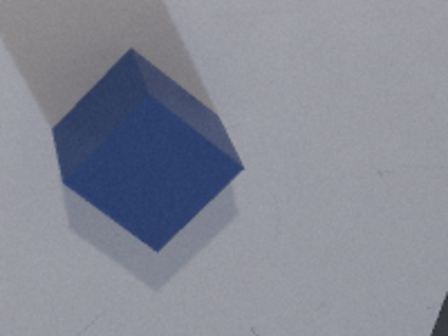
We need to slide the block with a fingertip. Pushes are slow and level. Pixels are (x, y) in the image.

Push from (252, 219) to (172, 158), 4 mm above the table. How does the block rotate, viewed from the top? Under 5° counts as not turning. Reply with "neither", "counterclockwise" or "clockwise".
neither

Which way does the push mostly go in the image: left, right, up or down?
left
